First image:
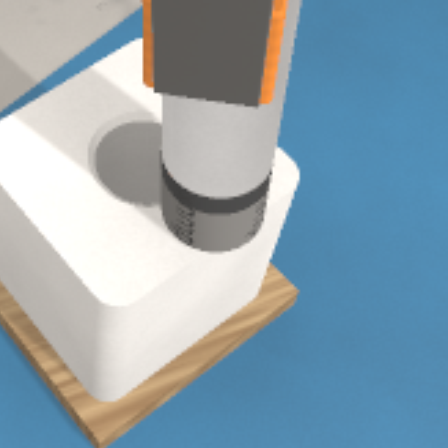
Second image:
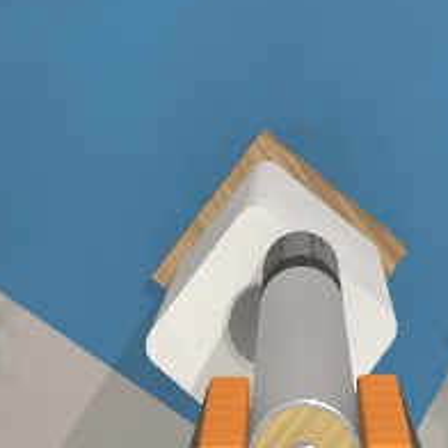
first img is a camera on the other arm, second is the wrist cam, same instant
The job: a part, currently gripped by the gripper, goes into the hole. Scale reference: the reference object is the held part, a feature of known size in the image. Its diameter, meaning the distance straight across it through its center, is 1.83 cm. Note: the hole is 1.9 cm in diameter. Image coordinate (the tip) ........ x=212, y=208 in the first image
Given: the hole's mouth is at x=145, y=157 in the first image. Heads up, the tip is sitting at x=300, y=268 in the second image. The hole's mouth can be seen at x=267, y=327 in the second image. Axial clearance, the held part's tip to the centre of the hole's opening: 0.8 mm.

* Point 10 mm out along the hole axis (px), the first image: x=148, y=127
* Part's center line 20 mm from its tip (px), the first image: x=217, y=147
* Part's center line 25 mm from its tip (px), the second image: x=302, y=324
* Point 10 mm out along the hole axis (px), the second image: x=264, y=347
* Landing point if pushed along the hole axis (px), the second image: x=301, y=267
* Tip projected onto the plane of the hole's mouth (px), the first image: x=211, y=210

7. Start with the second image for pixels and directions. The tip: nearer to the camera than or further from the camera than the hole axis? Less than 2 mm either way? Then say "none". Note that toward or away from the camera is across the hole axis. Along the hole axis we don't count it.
Nearer

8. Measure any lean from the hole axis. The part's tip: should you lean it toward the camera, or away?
away

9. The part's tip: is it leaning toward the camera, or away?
toward

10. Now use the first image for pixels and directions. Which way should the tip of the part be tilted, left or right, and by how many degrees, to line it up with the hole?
Left, 4 degrees

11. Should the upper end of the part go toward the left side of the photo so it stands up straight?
No

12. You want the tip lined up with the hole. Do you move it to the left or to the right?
Left

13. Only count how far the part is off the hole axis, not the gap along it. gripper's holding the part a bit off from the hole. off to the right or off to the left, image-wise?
to the right
